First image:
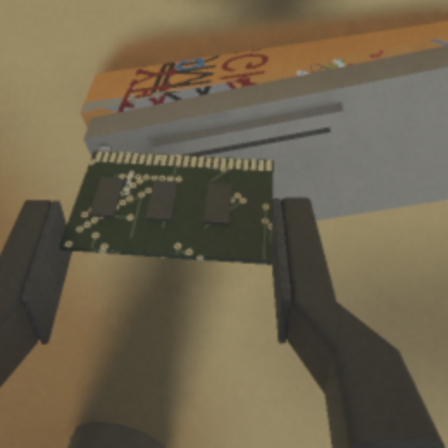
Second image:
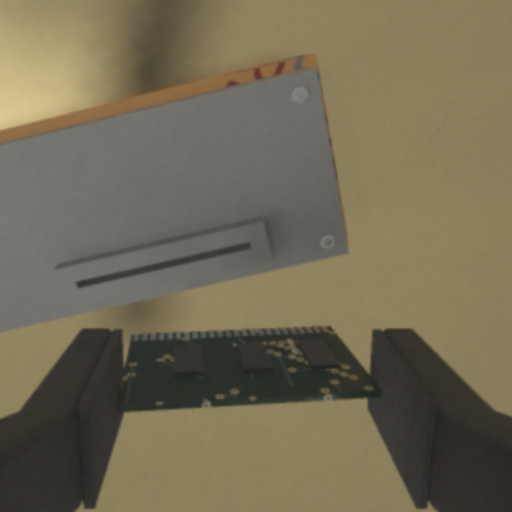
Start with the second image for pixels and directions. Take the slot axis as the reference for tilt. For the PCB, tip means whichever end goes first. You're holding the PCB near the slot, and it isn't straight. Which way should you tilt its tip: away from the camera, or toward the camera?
toward

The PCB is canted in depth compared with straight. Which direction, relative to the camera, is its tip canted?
Away from the camera

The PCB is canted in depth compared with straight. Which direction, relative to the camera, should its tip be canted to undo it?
Toward the camera

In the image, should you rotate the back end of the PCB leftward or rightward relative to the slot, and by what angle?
Leftward, 4°

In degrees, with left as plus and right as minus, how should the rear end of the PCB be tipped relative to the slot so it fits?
+4°

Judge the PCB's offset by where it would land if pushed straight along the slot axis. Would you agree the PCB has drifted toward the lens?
No

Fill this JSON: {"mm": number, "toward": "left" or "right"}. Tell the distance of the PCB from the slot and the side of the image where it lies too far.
{"mm": 19.2, "toward": "right"}

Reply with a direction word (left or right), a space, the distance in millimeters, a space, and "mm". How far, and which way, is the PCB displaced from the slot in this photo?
right 19.2 mm

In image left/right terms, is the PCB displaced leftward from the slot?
No

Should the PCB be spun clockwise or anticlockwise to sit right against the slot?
anticlockwise

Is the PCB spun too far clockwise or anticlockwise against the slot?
clockwise

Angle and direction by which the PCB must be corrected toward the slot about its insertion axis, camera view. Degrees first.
13° counterclockwise
